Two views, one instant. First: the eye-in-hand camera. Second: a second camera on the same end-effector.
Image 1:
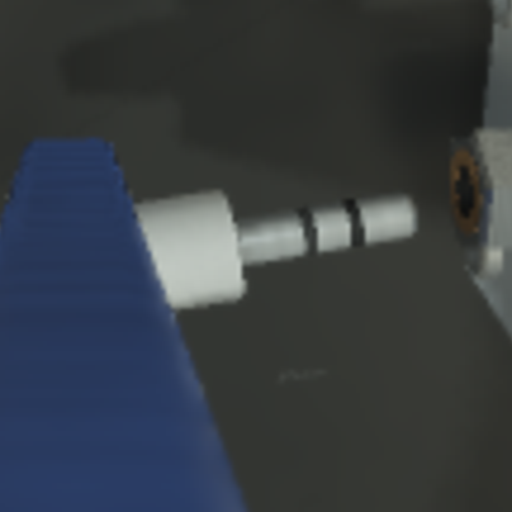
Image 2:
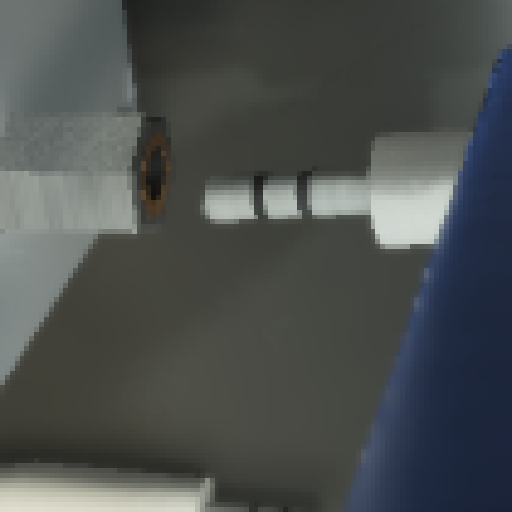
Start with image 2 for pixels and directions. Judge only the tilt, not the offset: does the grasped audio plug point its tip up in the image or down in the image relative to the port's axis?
down
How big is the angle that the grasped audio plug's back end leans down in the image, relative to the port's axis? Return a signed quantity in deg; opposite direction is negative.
-4.0
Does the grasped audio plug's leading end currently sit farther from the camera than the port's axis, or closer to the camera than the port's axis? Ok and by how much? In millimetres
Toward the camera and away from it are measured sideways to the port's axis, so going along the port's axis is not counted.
closer, 3 mm
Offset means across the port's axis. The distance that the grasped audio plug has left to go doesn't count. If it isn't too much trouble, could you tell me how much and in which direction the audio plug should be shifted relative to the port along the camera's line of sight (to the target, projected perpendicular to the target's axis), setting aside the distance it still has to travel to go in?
3 mm away from the camera
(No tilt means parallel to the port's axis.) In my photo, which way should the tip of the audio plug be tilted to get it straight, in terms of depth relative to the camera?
Toward the camera
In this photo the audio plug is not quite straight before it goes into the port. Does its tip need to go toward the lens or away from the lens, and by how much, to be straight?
Toward the lens, 6.5°
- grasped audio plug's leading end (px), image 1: [411, 213]
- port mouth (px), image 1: [464, 191]
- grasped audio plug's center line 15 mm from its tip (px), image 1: [216, 246]
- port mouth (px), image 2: [155, 174]
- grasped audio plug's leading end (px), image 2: [207, 198]
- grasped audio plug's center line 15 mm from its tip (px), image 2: [397, 188]
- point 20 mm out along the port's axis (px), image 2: [406, 178]
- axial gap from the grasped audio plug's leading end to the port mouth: 5 mm
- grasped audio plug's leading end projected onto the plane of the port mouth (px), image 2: [142, 197]
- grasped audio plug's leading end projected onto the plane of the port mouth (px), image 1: [479, 210]
